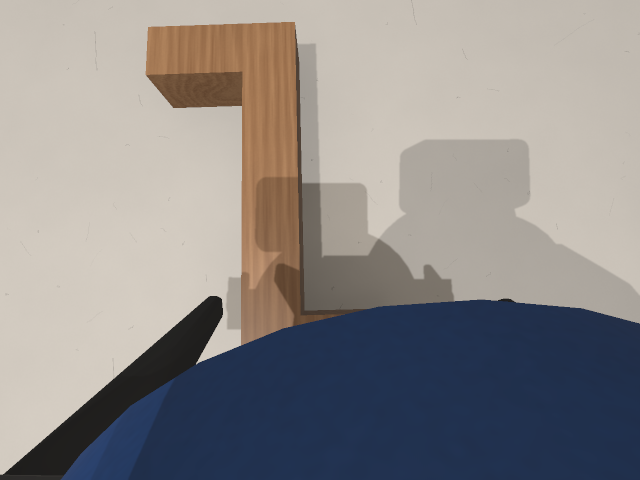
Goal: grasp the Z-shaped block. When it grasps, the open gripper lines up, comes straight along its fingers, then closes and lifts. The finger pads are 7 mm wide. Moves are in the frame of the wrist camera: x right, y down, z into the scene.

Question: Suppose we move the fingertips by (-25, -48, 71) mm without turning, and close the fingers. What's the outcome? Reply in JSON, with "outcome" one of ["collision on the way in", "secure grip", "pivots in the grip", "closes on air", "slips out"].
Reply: {"outcome": "secure grip"}

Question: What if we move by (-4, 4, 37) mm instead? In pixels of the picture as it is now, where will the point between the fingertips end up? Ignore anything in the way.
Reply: (338, 299)

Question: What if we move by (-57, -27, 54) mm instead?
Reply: (217, 224)

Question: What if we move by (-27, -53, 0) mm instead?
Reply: (264, 125)

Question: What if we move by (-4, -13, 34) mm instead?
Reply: (337, 255)
